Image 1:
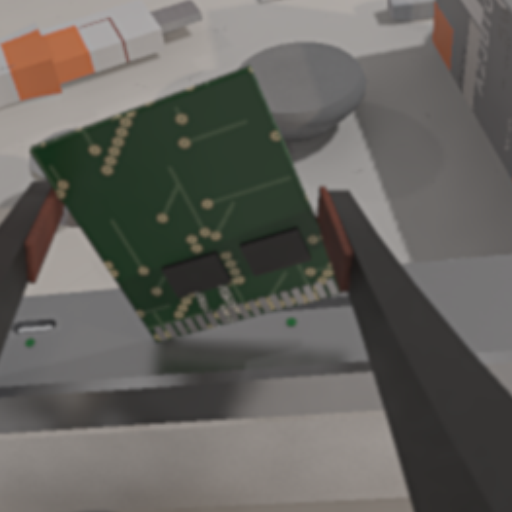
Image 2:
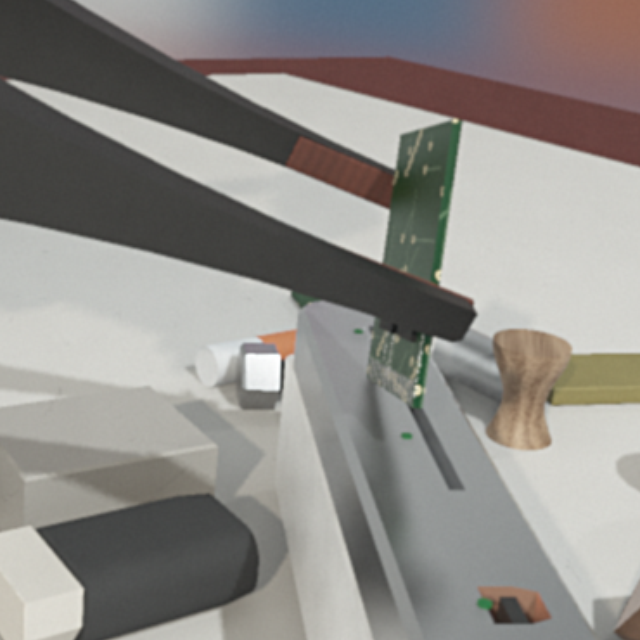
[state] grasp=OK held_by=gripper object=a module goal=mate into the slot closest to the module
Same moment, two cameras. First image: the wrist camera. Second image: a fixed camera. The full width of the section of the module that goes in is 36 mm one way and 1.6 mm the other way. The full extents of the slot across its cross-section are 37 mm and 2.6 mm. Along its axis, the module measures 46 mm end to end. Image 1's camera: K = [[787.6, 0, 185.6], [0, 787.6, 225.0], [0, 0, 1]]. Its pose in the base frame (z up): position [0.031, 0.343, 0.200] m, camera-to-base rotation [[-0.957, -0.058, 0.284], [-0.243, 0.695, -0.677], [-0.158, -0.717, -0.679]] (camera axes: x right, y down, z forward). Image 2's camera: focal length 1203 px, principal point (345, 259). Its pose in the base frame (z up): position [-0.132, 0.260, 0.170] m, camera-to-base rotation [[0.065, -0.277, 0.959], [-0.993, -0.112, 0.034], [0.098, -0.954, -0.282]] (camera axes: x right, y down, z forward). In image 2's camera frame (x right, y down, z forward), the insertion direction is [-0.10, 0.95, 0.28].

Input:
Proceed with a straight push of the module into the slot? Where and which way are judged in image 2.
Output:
No. Tilt the module's top 16° nearer to the camera, pivoting on its leading end. Move the module 7 mm to the right and 6 mm nearer to the camera. Then push it straight in.

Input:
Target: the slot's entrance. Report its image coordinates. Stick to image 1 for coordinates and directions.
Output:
(289, 305)

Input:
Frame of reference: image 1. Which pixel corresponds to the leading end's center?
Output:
(248, 316)

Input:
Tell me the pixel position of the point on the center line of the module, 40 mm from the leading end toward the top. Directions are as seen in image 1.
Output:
(151, 139)

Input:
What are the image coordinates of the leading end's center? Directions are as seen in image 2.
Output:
(391, 392)

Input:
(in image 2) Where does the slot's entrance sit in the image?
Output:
(430, 437)

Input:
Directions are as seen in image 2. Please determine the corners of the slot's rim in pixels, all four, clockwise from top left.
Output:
(401, 393), (415, 393), (465, 490), (448, 490)

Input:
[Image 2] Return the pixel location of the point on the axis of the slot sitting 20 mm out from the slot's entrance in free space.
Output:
(445, 325)

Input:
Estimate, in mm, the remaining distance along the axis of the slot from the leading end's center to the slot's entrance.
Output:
5 mm

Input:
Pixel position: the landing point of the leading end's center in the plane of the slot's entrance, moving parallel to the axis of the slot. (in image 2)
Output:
(388, 418)

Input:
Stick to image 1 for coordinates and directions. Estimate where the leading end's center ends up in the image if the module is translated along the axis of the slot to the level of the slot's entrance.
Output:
(251, 333)

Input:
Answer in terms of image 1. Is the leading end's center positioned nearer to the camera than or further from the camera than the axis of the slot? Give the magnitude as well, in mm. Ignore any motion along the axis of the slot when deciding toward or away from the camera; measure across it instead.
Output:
nearer, 5 mm

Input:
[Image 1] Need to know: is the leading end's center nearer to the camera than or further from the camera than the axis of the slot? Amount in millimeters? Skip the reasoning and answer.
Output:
nearer, 5 mm
